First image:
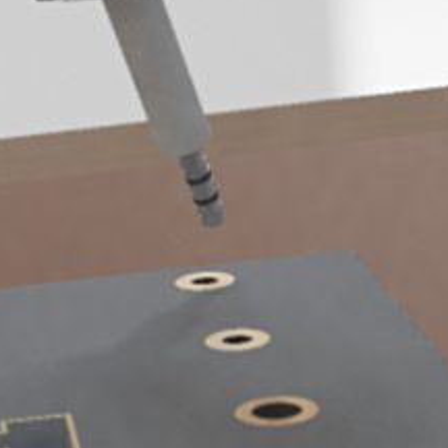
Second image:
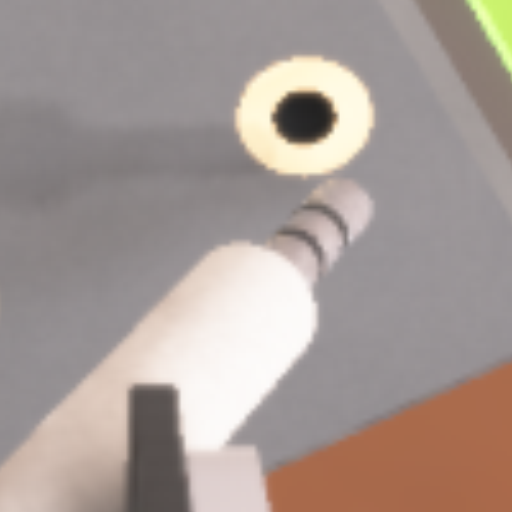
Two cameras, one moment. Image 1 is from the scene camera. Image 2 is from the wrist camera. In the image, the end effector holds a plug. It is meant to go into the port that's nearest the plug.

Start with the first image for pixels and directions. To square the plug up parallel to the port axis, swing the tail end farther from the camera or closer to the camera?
Farther

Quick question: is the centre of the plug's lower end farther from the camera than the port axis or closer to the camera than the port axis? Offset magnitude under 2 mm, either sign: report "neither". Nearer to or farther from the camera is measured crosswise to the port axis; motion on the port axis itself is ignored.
neither

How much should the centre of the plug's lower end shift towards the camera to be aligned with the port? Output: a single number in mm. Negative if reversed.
1.4

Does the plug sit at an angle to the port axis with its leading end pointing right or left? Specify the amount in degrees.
Right, 13°
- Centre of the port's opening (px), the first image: (204, 281)
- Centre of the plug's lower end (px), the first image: (215, 221)
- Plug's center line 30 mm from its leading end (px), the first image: (147, 40)
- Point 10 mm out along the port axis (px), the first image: (199, 210)
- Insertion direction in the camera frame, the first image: [0.10, 0.96, 0.26]
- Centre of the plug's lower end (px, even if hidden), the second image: (345, 202)
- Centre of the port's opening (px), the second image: (304, 117)
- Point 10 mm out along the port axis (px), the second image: (310, 202)
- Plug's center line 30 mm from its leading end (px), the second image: (125, 443)
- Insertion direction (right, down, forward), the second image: [0.06, -0.54, 0.84]
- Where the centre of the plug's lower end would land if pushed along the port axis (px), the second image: (339, 136)
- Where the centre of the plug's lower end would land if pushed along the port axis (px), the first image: (219, 277)
